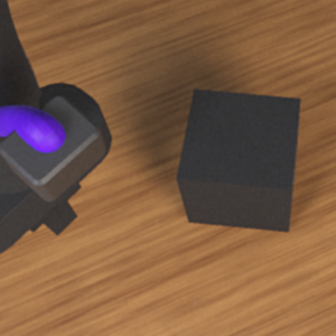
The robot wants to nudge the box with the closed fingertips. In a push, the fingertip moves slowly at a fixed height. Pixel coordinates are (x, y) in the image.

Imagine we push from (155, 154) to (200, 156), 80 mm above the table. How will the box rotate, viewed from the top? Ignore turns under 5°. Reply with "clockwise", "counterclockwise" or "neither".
counterclockwise

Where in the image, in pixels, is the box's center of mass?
(242, 162)

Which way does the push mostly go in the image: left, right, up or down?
right
